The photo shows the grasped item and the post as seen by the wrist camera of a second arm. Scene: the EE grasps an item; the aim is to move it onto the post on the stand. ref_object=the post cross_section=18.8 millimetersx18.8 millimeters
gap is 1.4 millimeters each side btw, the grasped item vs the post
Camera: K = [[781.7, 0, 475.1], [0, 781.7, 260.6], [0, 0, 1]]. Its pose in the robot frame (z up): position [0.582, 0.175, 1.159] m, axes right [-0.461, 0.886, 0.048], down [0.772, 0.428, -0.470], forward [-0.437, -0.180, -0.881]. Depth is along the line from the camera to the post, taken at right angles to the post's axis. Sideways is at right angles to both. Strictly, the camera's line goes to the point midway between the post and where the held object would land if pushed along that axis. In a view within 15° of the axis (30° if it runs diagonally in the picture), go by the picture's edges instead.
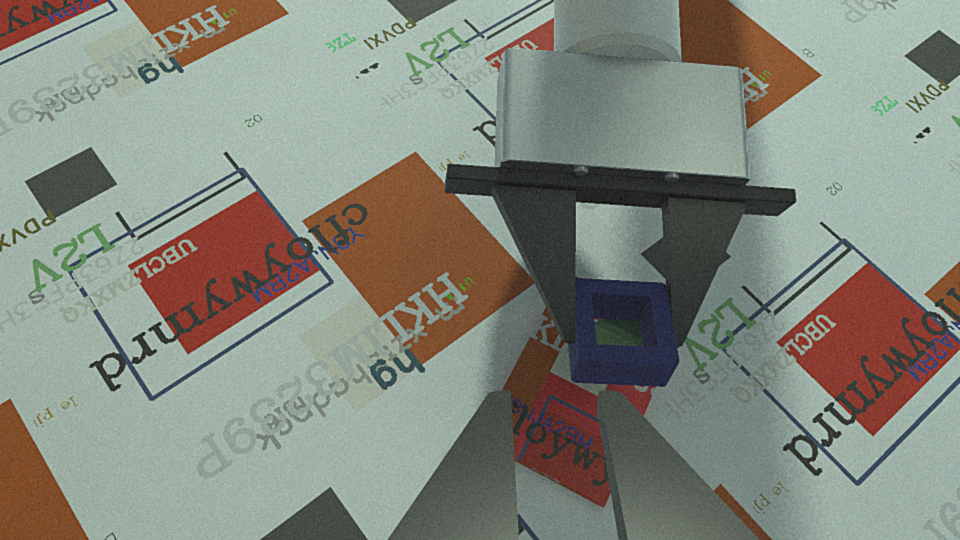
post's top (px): (629, 314)
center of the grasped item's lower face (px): (614, 343)
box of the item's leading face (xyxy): [564, 302, 667, 387]
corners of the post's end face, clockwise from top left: (618, 290), (653, 307), (639, 338), (603, 321)
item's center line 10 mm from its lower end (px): (620, 328)
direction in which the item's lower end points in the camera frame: [-0.08, 0.61, 0.78]
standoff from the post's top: 4.8 mm
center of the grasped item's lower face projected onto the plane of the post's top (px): (611, 348)
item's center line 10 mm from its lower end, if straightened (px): (620, 333)
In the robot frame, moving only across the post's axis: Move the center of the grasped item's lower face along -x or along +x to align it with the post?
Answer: -x
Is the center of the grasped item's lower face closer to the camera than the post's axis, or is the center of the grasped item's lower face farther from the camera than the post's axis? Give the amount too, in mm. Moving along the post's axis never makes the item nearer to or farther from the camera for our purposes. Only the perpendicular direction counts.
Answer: 16.3 mm closer
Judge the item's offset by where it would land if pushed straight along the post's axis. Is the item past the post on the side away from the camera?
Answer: No
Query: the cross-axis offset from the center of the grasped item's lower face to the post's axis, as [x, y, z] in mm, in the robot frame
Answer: [-16.3, 0.4, 0.0]
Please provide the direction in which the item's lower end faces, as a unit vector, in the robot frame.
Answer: [0.17, 0.05, -0.98]
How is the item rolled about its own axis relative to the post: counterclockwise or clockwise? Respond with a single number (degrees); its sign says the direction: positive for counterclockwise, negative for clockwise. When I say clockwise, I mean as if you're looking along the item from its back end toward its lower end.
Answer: 26.6
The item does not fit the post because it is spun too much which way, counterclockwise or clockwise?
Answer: counterclockwise
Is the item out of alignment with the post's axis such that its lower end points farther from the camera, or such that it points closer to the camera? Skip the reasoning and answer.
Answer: closer
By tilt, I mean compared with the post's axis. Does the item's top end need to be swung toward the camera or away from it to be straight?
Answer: The top end needs to be swung toward the camera.
